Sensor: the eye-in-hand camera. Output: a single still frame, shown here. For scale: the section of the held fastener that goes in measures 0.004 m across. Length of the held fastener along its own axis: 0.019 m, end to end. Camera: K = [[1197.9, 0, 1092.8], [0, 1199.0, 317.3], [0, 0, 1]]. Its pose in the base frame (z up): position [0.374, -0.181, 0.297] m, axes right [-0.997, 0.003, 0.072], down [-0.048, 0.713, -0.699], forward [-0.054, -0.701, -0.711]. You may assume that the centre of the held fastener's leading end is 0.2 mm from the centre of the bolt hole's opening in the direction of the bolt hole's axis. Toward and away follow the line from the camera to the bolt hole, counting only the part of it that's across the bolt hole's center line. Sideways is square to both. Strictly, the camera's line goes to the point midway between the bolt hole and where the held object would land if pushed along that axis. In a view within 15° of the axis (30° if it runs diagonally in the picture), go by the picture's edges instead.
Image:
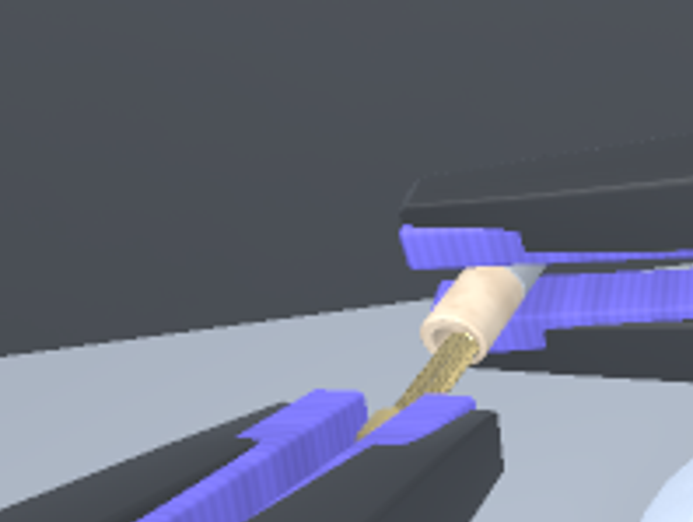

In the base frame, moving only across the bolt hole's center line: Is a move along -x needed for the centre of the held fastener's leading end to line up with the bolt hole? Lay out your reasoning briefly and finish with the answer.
Move right ≈ -1.2 mm, along [-0.79, 0.12, -0.60]
Move to the far side ≈ 1.0 mm, along [0.61, 0.10, -0.79]
x: -1.2 × -0.79 + 1.0 × 0.61 = 1.6 mm
=> No

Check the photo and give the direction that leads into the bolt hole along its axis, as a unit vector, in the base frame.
[-0.03, -0.99, -0.15]

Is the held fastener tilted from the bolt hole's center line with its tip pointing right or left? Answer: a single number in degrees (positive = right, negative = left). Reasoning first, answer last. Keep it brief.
Tip at (463, 344)
10 mm back along its center line: (423, 397)
If it were straight, that would be at (426, 397)
The difference has a component of 2.2 px left
At about 9.41 px/mm, that's 2.2 / 9.41 = 0.2 mm
Its rear end leans asin(0.2 / 10) = 1° that way, so its tip points right
=> 1

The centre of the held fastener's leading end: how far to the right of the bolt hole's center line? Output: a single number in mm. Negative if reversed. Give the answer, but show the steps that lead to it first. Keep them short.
Tip at (463, 344), bolt hole at (452, 342)
Gap along the axis ≈ 0.2 mm
Pushed straight in, it lands at (464, 343)
Its miss has a component of 10.6 px right
Scale that way ≈ 8.88 px/mm
Offset = 10.6 / 8.88 = 1.2 mm
=> 1.2

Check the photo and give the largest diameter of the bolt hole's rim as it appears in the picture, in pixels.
42

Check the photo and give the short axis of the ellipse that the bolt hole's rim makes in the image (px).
27

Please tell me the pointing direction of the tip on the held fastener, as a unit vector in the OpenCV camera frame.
[0.05, -0.60, 0.80]
